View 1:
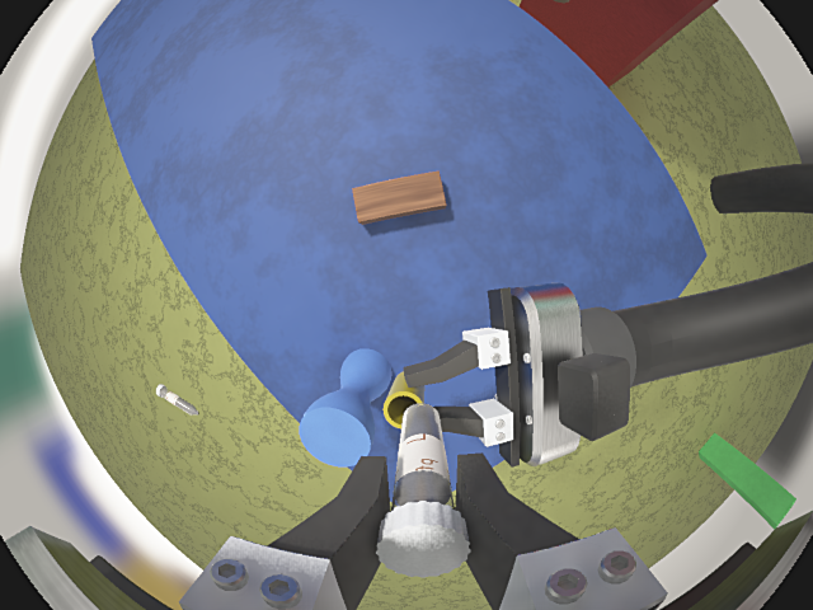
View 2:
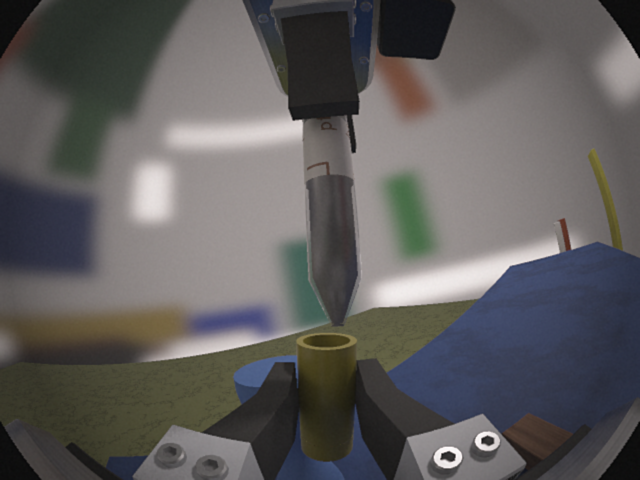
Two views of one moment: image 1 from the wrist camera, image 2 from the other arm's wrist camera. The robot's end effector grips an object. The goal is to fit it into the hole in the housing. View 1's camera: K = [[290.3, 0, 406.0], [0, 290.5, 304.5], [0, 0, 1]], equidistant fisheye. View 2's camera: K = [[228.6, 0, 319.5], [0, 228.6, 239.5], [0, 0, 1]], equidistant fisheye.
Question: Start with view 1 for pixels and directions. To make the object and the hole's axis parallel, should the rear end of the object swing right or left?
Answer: Left
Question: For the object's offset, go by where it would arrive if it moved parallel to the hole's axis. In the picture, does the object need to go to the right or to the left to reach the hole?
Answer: It needs to go to the left.
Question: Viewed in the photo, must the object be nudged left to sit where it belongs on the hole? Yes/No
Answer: Yes
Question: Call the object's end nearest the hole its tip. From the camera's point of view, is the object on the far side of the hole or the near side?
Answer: The near side
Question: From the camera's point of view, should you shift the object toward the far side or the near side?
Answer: The far side
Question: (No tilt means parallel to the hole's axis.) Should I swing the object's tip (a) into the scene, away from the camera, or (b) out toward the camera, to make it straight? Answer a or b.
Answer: a
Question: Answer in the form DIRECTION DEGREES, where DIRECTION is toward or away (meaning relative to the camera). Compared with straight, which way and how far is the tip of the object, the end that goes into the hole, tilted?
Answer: toward 2
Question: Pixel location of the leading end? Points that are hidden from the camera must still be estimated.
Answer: (421, 407)
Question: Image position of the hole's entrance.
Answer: (403, 410)
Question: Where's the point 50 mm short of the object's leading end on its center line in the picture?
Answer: (422, 468)
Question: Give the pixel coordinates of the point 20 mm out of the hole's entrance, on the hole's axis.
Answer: (399, 426)
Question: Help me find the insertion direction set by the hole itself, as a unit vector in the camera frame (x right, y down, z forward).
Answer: [0.07, 0.01, 1.00]
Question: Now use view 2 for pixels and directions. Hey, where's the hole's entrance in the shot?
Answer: (326, 340)
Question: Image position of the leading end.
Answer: (337, 325)
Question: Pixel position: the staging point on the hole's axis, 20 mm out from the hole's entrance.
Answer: (325, 280)
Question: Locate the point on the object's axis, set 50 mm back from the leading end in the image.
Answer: (327, 159)
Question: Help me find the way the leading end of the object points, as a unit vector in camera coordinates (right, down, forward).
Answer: [0.05, 0.99, -0.13]
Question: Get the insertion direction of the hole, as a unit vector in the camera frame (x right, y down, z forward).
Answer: [0.01, 0.99, -0.15]
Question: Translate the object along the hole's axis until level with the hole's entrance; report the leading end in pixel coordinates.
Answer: (337, 348)
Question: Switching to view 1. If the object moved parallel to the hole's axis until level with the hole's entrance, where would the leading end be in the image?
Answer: (421, 402)
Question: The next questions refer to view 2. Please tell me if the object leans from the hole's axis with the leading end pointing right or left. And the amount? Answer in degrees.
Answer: Right, 2°
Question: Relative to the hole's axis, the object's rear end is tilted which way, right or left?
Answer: Left
